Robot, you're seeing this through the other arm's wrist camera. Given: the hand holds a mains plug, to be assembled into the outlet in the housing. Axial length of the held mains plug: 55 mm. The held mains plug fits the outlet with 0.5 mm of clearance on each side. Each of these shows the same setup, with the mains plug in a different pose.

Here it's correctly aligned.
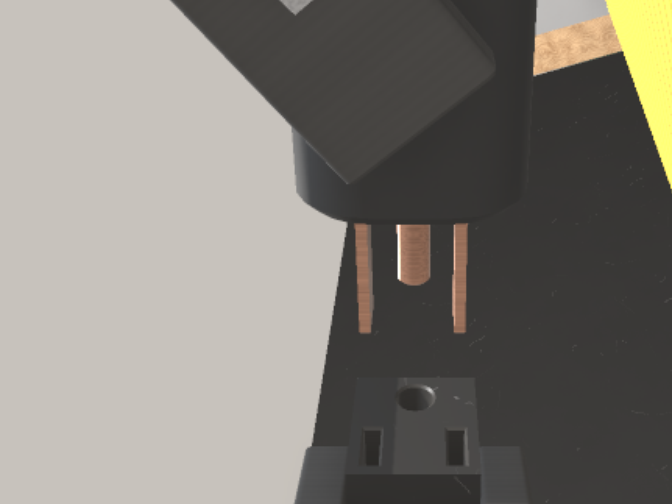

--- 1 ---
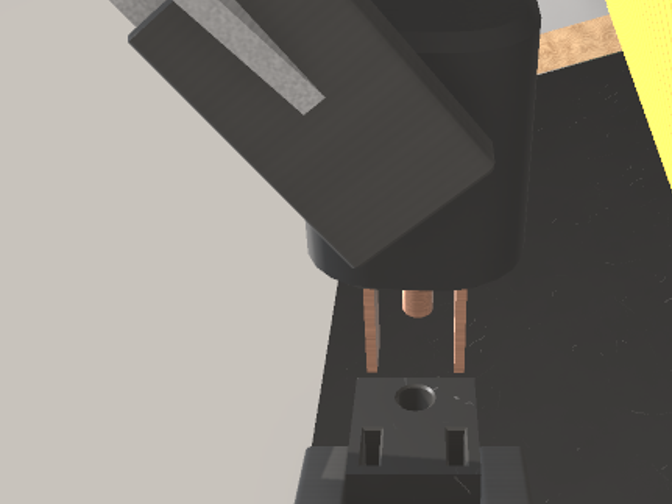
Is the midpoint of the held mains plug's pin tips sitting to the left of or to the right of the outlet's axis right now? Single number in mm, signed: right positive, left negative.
0.5
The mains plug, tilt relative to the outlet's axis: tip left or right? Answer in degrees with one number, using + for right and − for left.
0
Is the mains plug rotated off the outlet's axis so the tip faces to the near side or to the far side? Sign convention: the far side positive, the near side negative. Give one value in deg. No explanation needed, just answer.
7
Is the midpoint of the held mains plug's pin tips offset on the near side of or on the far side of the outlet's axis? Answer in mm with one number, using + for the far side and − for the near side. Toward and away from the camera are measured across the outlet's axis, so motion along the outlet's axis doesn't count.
5.9
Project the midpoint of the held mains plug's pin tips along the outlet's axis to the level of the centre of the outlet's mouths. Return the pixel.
[417, 396]
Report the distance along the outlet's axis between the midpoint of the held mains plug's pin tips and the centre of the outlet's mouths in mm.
11.9 mm

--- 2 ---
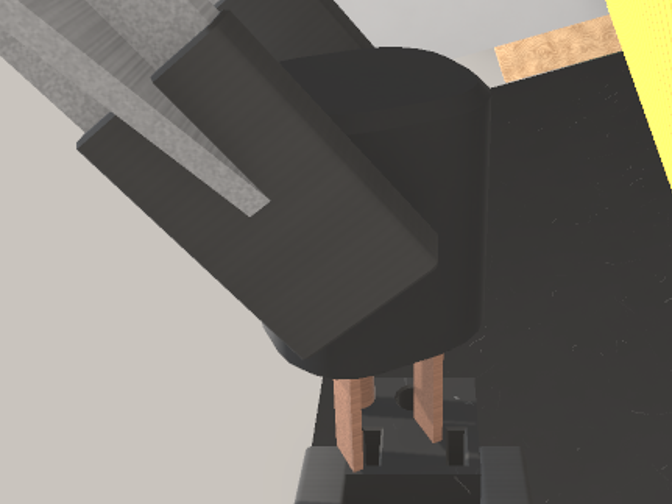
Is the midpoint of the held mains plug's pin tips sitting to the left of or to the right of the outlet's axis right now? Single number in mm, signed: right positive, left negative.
-6.0
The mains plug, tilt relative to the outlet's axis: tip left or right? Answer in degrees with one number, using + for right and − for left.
0
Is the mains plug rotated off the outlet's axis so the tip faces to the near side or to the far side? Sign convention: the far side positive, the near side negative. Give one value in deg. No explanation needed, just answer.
-1
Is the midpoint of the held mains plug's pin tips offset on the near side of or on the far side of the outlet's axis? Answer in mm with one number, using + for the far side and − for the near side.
-1.0
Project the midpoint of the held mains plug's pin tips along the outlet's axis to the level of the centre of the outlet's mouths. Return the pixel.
[375, 428]
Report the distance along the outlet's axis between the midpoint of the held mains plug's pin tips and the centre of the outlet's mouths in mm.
0.9 mm

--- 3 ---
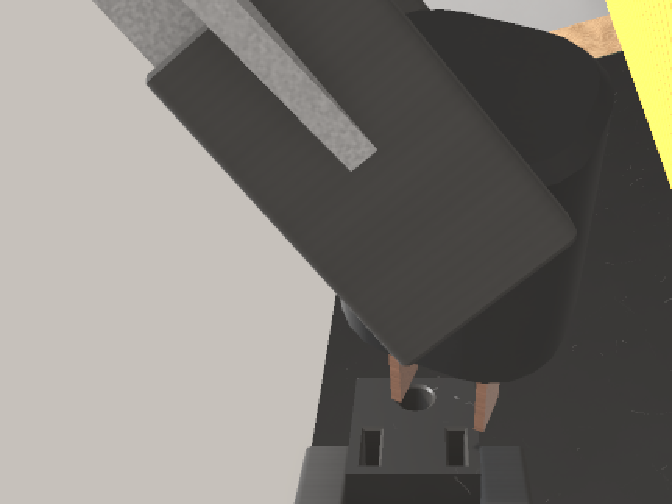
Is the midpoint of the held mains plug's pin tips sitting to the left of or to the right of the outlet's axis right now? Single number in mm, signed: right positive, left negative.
6.5
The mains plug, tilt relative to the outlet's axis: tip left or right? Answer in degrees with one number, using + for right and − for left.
0
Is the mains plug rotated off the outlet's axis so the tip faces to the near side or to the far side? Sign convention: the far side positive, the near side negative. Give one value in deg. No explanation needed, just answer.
19
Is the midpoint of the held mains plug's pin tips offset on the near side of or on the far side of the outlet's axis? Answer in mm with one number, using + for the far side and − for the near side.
0.4
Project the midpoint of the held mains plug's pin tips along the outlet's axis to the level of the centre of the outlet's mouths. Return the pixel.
[456, 420]
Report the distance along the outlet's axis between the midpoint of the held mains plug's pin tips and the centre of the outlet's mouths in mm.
9.5 mm

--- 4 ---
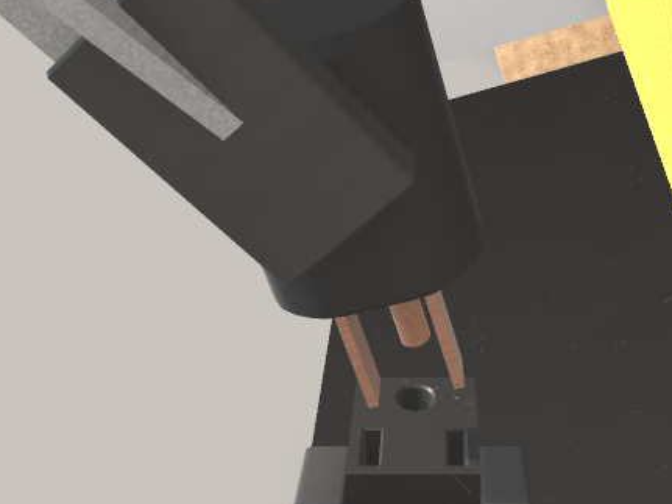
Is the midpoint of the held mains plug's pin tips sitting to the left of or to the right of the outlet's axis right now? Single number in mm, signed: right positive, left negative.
0.4
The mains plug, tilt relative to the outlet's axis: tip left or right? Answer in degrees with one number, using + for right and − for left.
15
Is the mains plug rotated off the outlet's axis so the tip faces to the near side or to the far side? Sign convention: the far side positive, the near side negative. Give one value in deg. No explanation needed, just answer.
1
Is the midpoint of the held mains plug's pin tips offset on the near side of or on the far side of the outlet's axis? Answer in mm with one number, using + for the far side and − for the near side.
2.2
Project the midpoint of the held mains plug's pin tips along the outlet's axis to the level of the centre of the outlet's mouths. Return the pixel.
[417, 412]
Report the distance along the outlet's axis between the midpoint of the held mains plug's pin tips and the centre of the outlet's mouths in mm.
9.5 mm

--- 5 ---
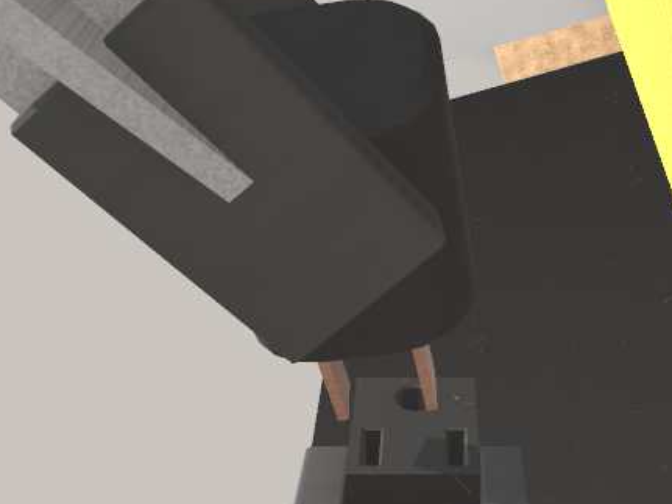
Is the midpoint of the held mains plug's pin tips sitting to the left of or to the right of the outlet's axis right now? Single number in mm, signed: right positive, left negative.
-3.9
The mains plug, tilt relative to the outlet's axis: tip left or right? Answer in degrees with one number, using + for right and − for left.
8
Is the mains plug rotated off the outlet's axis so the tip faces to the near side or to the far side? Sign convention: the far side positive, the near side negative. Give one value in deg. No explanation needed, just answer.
15
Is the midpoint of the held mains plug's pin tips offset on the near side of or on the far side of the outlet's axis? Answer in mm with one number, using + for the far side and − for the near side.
0.2
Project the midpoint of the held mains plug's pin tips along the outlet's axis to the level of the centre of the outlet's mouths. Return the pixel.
[389, 422]
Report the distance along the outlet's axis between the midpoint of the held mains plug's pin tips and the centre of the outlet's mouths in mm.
10.1 mm

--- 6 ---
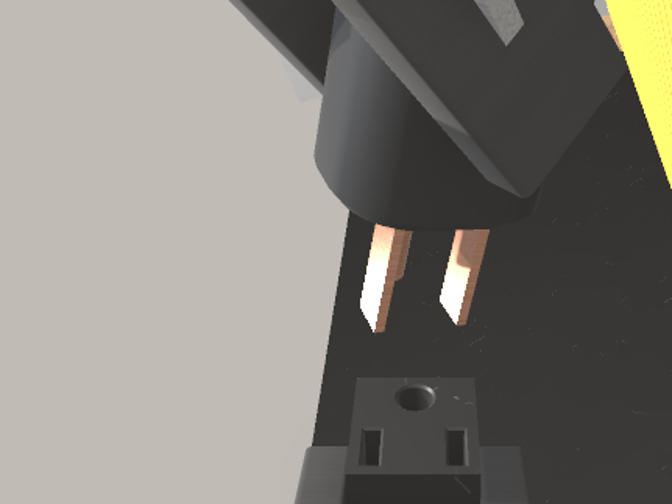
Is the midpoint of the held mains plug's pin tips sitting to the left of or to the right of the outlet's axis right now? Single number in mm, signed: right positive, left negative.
-1.9
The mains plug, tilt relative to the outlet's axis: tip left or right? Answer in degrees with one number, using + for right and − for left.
-11
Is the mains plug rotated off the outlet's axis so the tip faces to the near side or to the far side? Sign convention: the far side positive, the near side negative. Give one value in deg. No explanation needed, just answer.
1
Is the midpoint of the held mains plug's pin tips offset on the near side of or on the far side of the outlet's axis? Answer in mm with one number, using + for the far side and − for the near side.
5.1
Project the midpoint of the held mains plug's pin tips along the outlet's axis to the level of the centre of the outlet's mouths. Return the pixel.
[402, 400]
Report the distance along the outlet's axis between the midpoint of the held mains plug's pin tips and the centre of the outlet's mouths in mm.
19.6 mm

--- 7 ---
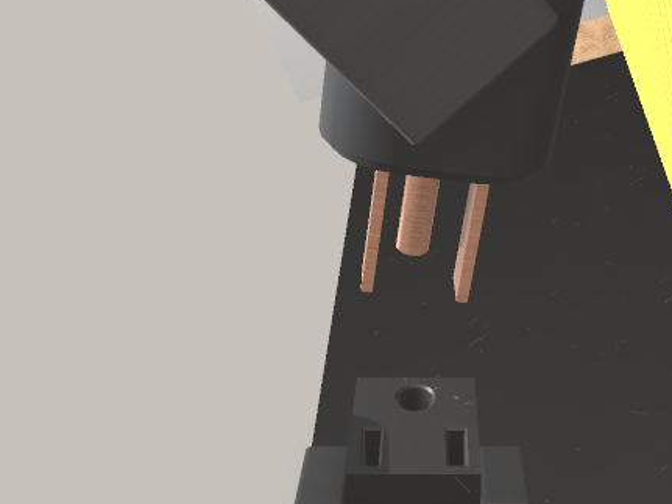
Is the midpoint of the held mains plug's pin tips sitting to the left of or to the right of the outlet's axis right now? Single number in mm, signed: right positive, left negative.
-0.1
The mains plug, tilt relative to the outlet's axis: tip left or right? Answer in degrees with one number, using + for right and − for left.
-9
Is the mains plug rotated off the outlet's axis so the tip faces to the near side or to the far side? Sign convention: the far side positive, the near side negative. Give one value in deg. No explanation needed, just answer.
-3
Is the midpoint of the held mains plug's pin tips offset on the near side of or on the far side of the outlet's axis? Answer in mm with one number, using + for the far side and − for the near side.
0.3
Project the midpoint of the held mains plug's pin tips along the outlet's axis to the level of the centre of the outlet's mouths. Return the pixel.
[414, 420]
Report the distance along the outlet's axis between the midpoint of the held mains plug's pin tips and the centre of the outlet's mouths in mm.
27.3 mm
